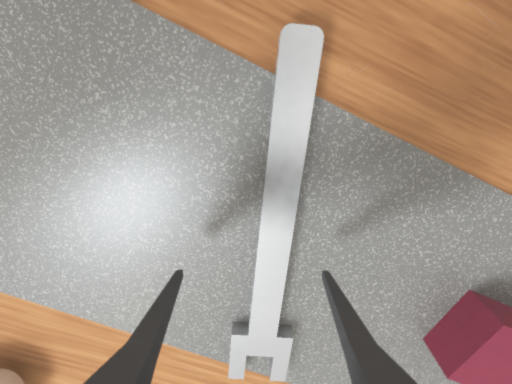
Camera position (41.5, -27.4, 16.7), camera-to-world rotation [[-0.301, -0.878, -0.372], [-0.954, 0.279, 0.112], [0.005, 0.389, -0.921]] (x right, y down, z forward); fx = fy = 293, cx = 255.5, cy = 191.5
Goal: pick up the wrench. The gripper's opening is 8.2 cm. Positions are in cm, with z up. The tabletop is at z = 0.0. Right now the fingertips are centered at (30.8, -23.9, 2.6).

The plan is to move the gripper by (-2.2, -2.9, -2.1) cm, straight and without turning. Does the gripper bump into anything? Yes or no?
No
